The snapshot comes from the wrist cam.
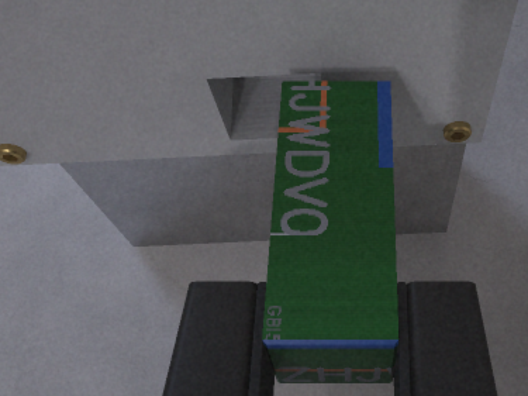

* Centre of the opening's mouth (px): (272, 109)
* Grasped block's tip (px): (337, 114)
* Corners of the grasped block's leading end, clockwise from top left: (285, 80), (387, 80), (383, 143), (294, 143)
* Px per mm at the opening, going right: 5.5
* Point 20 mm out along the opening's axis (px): (270, 206)
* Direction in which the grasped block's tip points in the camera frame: [0.00, -0.87, 0.49]
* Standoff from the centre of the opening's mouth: 5.0 mm
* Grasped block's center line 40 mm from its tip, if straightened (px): (344, 339)
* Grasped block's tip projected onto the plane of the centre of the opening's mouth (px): (337, 90)
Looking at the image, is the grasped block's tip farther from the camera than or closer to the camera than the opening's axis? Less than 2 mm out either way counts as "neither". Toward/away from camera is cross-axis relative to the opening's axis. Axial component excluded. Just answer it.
Closer
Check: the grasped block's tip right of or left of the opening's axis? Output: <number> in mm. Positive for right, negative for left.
11.7
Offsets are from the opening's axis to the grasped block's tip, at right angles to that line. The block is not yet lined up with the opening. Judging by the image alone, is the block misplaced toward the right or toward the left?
Toward the right
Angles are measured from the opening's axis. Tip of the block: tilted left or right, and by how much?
Right by 3°
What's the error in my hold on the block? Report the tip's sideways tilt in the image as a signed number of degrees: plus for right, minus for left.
3°
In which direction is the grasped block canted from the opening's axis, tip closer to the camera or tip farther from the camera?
Farther
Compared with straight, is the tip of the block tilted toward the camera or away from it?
The tip is tilted 6° away from the camera.
